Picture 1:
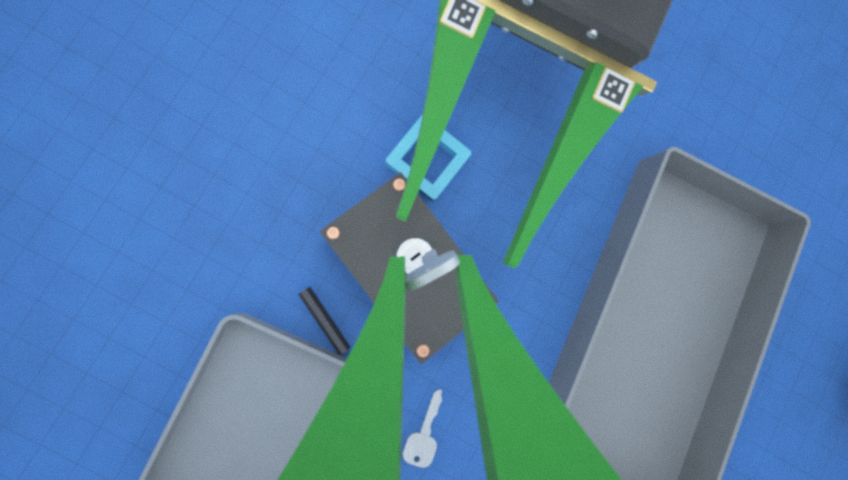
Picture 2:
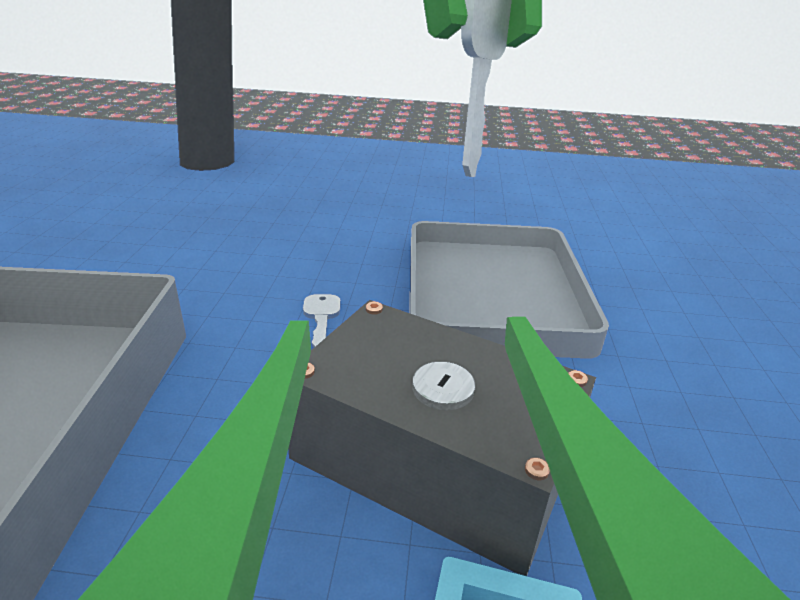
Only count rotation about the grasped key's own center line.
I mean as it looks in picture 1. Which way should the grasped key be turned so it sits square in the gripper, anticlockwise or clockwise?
clockwise

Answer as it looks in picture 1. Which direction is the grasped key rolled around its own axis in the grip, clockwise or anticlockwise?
anticlockwise

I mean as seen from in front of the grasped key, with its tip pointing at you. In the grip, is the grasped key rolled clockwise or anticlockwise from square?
clockwise

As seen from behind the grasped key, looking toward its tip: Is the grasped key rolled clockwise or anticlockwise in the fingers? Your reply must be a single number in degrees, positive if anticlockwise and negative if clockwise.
28
